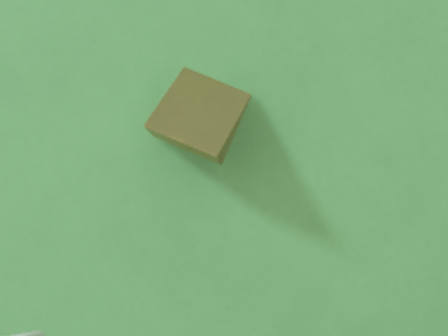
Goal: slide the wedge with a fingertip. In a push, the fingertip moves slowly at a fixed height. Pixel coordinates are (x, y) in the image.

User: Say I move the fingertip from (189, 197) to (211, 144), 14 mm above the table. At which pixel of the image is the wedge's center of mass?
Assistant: (196, 122)

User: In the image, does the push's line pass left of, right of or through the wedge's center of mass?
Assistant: Right of it

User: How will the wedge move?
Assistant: It slides, and turns counterclockwise by about 30° (seen from above).
